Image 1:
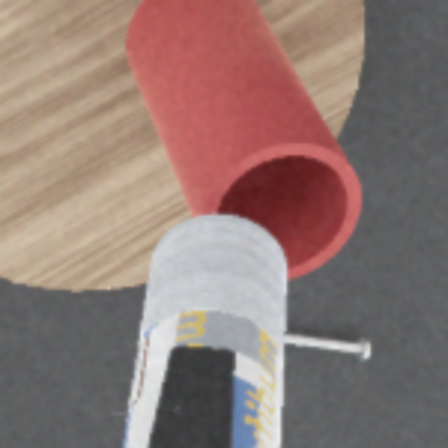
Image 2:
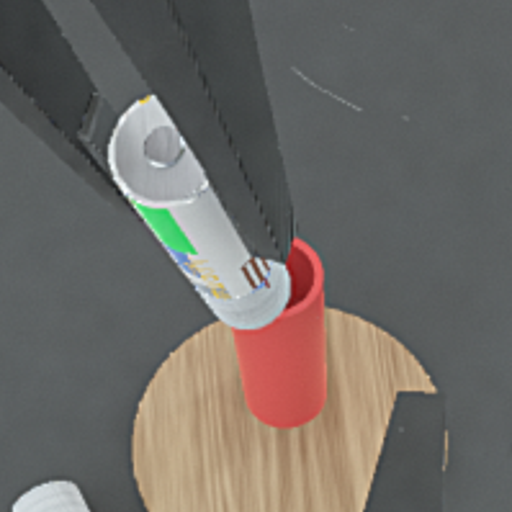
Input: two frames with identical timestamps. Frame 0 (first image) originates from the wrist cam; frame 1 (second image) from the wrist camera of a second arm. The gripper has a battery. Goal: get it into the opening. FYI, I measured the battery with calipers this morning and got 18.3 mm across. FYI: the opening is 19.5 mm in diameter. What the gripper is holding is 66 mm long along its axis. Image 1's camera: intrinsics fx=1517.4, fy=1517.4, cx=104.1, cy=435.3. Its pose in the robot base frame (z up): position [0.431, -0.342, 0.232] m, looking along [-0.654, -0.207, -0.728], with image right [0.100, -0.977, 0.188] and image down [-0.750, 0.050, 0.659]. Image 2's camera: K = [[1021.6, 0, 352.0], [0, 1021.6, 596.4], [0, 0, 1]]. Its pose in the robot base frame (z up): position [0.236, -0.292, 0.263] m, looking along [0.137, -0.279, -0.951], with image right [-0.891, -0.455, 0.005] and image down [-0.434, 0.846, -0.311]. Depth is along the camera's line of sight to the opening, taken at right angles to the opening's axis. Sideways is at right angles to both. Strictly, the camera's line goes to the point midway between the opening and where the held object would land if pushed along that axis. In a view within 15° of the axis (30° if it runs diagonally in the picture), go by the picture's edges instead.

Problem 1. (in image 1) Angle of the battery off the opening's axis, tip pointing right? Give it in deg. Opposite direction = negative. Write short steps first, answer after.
Tip at [218, 269]
10 mm back along its center line: [214, 314]
If it were straight, that would be at [237, 313]
The difference has a component of 21.1 px left
At about 7.72 px/mm, that's 21.1 / 7.72 = 2.7 mm
Its back end leans asin(2.7 / 10) = 16° that way, so its tip points right
Final answer: +16
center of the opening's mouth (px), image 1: [281, 215]
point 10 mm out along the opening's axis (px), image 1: [301, 255]
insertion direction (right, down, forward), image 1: [-0.19, -0.66, 0.73]
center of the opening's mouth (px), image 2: [272, 275]
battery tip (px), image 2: [248, 288]
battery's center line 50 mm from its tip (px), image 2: [190, 190]
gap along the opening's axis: 10.8 mm
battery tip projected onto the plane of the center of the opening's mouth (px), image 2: [253, 316]
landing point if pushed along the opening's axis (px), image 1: [200, 224]
